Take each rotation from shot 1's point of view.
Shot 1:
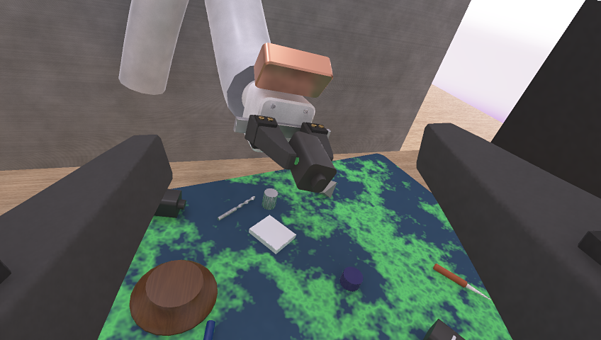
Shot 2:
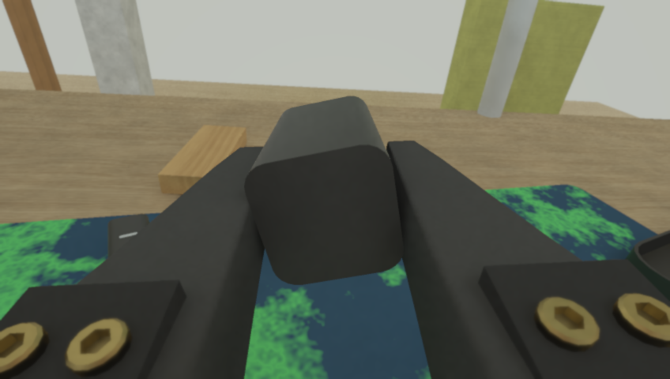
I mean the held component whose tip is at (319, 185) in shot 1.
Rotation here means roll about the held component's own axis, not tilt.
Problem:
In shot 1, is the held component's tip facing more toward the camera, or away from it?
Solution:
toward

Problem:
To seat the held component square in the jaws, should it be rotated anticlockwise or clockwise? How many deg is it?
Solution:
anticlockwise, 10°
